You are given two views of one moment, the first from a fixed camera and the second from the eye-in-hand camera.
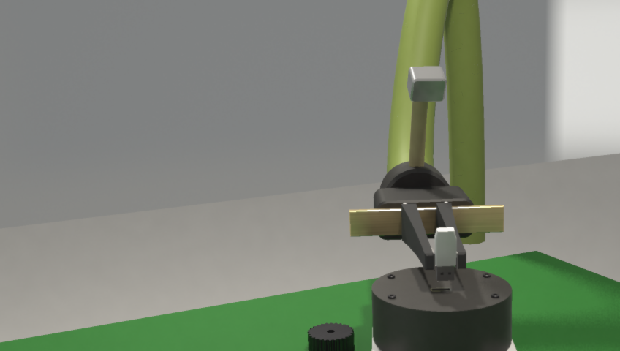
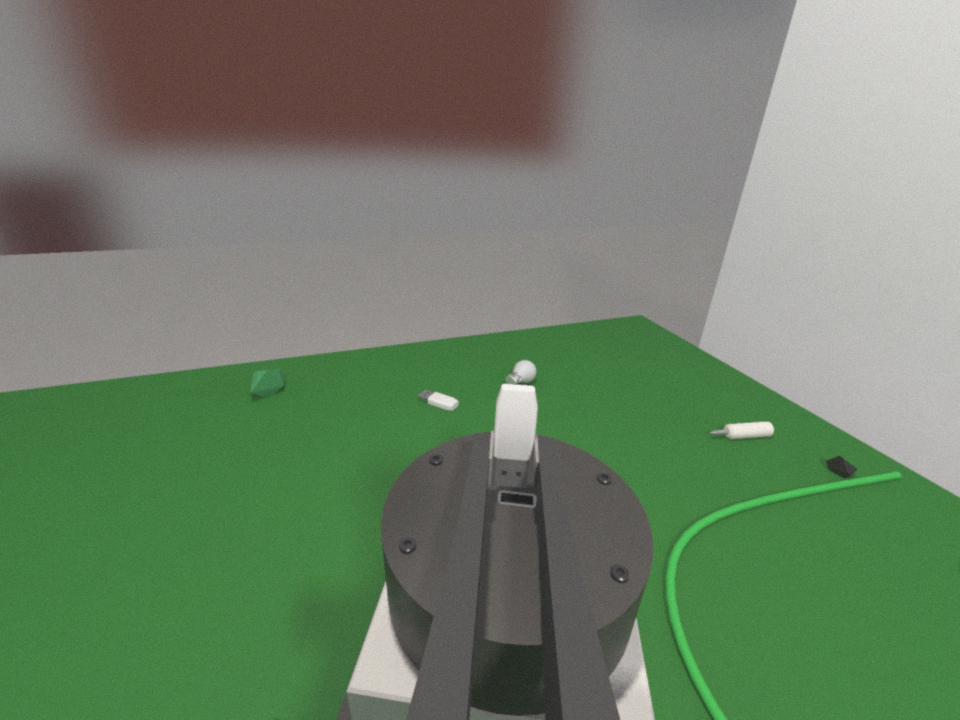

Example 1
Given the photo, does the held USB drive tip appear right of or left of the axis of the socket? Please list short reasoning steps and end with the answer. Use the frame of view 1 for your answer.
Tip at (445, 279), socket at (440, 289)
Gap along the axis ≈ 7.3 mm
Pushed straight in, it lands at (445, 289)
Its miss has a component of 4.4 px right
Scale that way ≈ 1.46 px/mm
Offset = 4.4 / 1.46 = 3.0 mm
Answer: right
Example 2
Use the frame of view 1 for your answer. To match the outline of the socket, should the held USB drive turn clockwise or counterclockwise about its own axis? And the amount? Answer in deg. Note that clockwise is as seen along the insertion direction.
3° clockwise
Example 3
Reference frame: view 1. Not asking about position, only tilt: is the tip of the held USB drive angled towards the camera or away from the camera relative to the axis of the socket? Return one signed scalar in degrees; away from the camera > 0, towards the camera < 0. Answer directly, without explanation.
11
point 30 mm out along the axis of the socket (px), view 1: (440, 247)
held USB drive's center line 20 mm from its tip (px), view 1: (445, 253)
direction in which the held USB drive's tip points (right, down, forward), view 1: [0.06, 0.93, 0.36]
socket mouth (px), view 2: (517, 498)
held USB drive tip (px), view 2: (510, 483)
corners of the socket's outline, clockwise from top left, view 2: (501, 492), (533, 496), (533, 505), (500, 501)
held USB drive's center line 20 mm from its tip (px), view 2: (514, 435)
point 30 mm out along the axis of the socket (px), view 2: (522, 434)
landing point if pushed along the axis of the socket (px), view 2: (508, 498)
